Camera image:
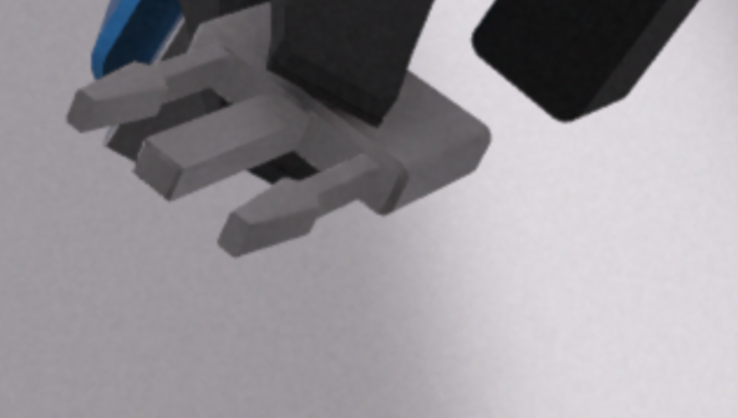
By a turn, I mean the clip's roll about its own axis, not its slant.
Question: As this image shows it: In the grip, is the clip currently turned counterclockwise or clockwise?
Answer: counterclockwise
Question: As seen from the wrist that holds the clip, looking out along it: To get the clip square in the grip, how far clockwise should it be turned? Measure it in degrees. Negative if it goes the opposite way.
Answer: -7
